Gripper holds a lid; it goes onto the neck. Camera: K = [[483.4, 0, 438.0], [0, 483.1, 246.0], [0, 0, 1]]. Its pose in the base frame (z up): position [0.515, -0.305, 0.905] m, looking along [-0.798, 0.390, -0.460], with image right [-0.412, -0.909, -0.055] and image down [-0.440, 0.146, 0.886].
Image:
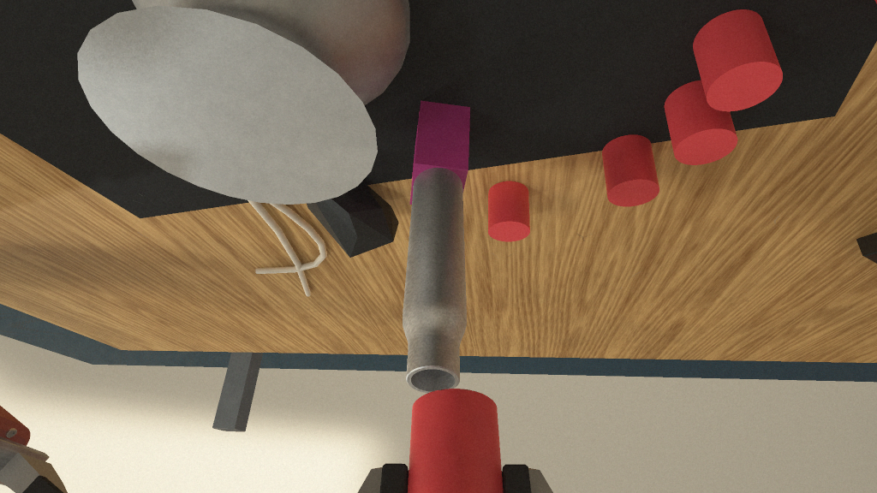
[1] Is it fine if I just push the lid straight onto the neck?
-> Not yet. Move the lid 5 mm left and 6 mm away from the camera. Then guide it straight on.

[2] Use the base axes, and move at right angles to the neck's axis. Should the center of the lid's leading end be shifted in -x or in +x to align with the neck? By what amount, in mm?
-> -x, 3 mm

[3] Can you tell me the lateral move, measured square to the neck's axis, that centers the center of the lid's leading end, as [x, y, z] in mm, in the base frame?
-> [-3.5, 7.4, 2.2]

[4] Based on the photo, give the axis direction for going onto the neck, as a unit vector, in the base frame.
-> [-0.26, 0.16, -0.95]

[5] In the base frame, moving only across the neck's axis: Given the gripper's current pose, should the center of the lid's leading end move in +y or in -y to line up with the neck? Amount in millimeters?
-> +y, 7 mm
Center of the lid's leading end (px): (454, 408)
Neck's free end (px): (433, 380)
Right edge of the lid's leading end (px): (496, 409)
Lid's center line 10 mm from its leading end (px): (454, 451)
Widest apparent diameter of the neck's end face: 54 px
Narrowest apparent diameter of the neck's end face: 27 px
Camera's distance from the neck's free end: 13.2 cm
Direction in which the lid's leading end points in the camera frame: [0.02, -0.71, 0.70]
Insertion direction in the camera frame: [0.02, -0.71, 0.70]
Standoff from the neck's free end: 11 mm
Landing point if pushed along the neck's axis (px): (454, 368)
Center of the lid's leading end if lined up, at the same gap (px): (431, 420)
